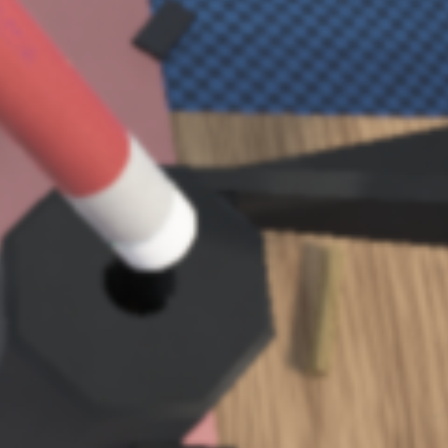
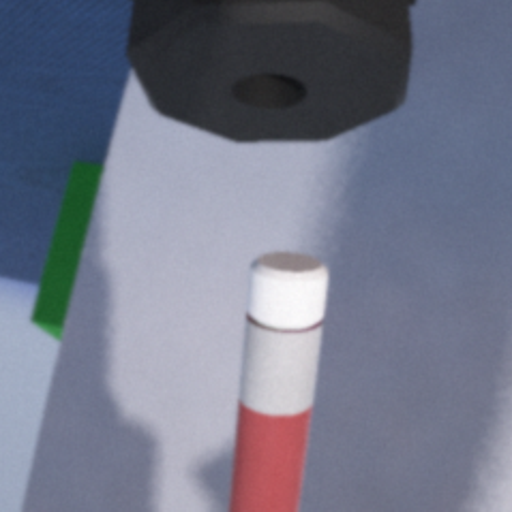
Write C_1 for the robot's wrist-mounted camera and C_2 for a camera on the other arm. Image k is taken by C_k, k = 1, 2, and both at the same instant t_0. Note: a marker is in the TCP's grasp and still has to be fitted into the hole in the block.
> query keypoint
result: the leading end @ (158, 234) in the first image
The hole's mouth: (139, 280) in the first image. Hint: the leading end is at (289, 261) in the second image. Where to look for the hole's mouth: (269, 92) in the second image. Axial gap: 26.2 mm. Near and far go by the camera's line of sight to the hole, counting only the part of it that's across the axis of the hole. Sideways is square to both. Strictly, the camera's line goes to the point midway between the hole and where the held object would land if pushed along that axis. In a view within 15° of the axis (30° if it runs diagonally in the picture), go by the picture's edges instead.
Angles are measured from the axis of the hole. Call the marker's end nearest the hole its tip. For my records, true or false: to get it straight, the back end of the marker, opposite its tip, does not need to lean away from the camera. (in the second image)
True

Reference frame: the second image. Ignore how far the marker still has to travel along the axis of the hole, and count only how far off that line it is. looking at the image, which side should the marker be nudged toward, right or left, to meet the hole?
left

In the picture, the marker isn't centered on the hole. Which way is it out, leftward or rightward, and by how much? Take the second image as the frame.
Rightward, 3.6 mm

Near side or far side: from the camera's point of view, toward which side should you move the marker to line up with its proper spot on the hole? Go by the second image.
Near side

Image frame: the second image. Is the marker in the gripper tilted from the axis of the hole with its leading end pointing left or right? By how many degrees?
4° right

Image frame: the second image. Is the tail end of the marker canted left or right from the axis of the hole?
Left

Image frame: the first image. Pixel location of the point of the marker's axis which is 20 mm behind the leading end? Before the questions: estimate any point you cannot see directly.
(97, 165)

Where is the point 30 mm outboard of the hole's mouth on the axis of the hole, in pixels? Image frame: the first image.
(183, 199)

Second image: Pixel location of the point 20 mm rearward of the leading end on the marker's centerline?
(277, 384)

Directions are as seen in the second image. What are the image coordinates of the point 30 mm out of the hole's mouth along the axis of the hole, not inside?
(263, 282)

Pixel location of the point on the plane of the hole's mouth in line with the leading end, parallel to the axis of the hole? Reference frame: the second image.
(292, 100)

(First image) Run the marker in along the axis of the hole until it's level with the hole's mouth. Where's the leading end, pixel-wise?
(122, 301)
